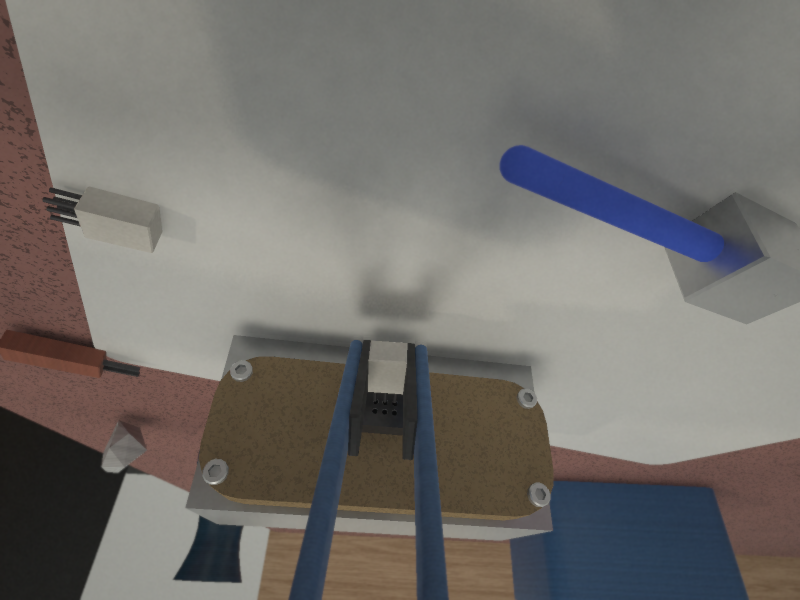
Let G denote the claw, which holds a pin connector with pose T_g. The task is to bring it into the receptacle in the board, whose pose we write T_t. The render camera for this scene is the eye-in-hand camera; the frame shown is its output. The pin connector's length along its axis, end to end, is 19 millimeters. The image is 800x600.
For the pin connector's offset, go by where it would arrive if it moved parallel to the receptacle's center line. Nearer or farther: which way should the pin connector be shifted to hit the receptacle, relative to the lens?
Nearer
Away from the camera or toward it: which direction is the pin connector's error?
Away from the camera.
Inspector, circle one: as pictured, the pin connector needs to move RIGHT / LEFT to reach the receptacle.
Right
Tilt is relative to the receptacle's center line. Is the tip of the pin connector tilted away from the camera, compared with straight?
No
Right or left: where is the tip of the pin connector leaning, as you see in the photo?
right
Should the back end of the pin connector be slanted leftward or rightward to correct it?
It should be slanted rightward.
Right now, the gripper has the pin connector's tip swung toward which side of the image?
Right
